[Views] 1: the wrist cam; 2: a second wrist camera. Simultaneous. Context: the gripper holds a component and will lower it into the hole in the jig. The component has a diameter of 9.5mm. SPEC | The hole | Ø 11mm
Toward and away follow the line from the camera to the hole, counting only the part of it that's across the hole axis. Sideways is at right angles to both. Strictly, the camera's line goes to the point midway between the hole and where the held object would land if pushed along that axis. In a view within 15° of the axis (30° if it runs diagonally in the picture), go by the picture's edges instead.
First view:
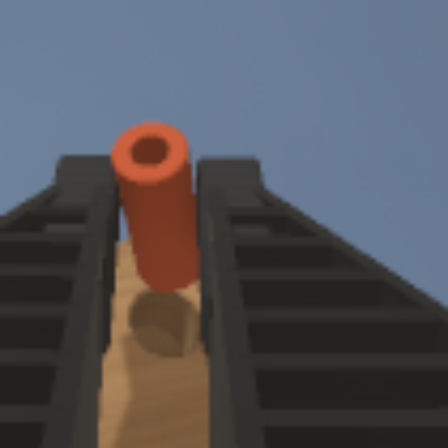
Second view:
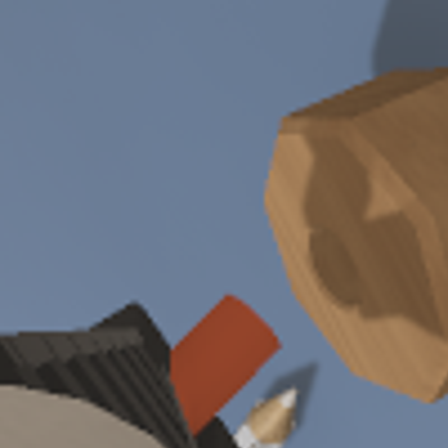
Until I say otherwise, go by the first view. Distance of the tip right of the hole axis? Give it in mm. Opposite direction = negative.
-3.4

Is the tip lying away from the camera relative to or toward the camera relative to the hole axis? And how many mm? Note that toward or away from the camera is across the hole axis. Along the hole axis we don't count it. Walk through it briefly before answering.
The first view: tip at (170, 263), hole at (167, 320)
The second view: tip at (253, 321), hole at (331, 267)
Let g be the gap along the axis, d the offset away from the first view's camera, and s the offset to the right in the first view
s ≈ -3.4 mm
In the first view it looks 7.2 mm out along the axis: 0.52 g + 0.86 d + 0.02 s = 7.2
In the second view it looks 11.7 mm out along the axis: 0.89 g + 0.35 d - 0.29 s = 11.7
Solving: g = 11.4 mm, d = 1.5 mm
Answer: 1.5 mm away

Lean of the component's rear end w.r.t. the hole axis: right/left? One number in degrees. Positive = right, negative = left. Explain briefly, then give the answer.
Tip at (170, 263)
20 mm back along its center line: (153, 172)
If it were straight, that would be at (209, 182)
The difference has a component of 54.3 px left
At about 8.03 px/mm, that's 54.3 / 8.03 = 6.8 mm
Its rear end leans asin(6.8 / 20) = 20° that way, so its tip points right
Answer: -20
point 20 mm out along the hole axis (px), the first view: (204, 251)
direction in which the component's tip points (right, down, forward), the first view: [0.16, 0.61, 0.77]
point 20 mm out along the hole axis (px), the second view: (197, 335)
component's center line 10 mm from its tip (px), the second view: (197, 378)
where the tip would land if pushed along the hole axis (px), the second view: (326, 284)
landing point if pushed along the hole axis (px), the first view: (151, 301)

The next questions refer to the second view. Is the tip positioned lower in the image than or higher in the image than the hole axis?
lower

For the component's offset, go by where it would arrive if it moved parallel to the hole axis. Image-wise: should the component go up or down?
Up
